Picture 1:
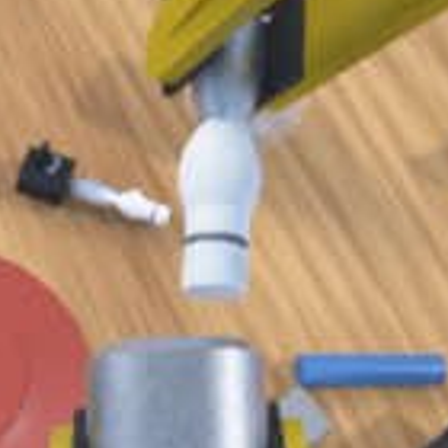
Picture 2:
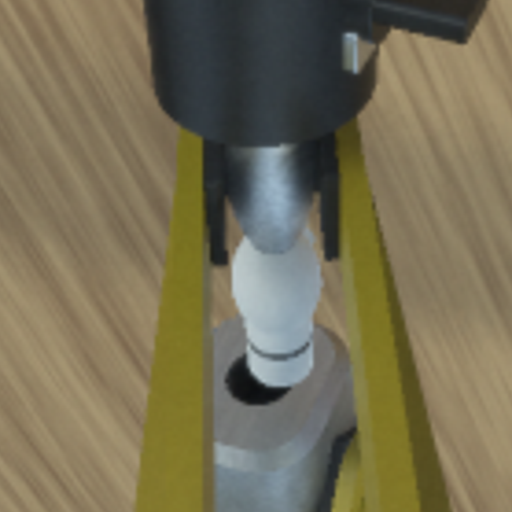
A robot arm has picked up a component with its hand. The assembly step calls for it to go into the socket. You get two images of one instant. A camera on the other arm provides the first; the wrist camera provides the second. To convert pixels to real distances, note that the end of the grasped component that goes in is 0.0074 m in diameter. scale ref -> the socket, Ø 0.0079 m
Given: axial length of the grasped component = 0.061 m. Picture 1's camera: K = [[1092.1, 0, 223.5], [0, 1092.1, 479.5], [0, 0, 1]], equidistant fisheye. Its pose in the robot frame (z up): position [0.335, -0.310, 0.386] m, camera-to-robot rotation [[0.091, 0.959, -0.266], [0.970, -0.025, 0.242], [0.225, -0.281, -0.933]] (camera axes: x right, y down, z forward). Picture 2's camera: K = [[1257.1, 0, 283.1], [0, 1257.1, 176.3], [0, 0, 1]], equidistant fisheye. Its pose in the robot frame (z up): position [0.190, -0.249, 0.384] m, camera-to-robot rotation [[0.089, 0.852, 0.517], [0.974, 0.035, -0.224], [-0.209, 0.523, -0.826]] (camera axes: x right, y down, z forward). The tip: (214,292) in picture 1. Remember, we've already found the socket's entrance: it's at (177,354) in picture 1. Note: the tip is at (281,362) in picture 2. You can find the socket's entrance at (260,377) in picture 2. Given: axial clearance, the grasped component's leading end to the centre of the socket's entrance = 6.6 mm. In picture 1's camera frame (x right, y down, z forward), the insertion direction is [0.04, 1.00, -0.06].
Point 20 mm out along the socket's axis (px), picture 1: (172,188)
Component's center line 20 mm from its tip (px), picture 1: (222,132)
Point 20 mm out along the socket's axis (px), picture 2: (234,265)
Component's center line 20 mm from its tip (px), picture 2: (274,241)
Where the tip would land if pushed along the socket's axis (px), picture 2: (288,397)
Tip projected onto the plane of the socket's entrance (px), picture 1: (216,349)

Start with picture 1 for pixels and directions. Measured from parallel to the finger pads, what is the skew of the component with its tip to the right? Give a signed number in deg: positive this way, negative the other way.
0

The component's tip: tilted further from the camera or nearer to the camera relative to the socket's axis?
Nearer

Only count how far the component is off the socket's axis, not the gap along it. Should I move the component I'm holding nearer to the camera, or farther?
I should move it farther.

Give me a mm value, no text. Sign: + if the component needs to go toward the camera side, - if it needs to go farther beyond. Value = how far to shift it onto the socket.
-1.7

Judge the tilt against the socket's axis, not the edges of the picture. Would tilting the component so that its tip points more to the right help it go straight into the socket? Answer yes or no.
yes

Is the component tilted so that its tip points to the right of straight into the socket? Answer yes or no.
no
